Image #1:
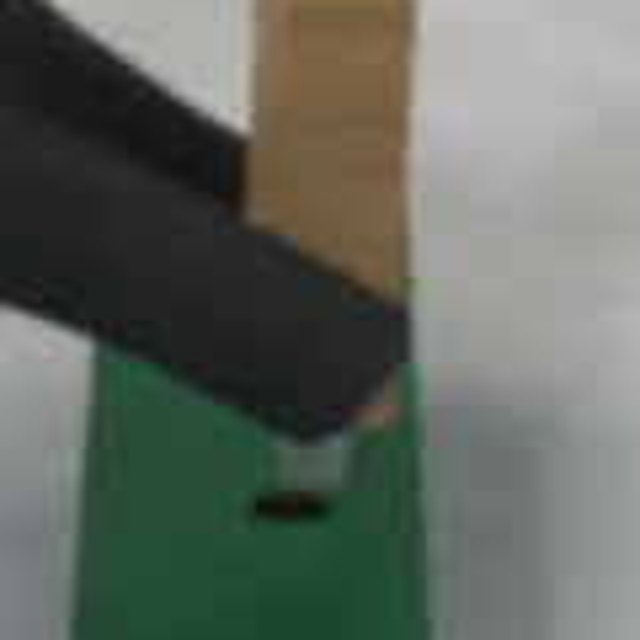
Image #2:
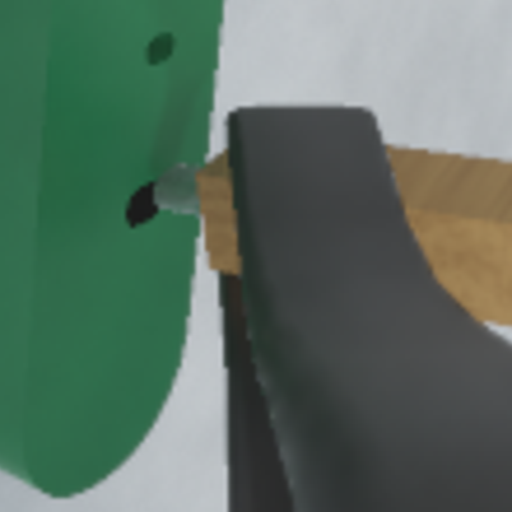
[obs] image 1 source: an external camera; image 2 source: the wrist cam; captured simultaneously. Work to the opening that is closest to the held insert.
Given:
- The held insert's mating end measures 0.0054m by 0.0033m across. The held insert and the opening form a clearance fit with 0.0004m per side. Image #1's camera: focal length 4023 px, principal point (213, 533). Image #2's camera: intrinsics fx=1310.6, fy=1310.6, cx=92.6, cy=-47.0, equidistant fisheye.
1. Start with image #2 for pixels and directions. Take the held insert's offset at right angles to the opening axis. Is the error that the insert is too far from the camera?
Yes
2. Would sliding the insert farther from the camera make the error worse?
Yes
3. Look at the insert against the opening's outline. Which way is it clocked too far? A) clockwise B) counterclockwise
B
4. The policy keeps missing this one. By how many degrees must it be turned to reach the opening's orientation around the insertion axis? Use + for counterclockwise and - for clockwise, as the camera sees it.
-11°
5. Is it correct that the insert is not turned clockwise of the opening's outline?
Yes
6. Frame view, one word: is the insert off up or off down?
up
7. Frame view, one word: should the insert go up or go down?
down
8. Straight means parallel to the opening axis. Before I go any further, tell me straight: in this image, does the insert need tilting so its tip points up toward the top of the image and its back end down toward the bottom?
Yes
